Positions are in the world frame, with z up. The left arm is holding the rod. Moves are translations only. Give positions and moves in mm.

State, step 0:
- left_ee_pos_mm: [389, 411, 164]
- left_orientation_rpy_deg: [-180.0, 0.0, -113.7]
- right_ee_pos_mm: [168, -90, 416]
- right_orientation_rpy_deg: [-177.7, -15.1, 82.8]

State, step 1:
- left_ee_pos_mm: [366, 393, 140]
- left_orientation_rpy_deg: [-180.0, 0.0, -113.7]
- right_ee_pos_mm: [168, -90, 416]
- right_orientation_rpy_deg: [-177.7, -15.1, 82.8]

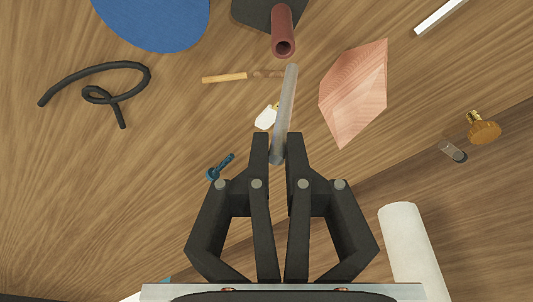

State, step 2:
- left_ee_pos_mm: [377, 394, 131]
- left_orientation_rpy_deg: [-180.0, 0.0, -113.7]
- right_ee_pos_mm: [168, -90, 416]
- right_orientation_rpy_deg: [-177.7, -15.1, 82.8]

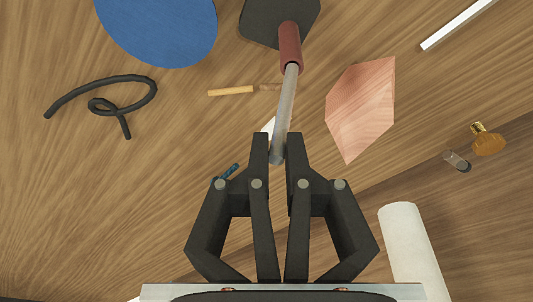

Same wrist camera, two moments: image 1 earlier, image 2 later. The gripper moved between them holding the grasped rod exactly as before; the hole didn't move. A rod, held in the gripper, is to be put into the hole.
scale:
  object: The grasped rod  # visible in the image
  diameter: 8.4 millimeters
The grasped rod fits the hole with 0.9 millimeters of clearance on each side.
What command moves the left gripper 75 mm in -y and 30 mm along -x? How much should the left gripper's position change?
[-30, -75, 0]
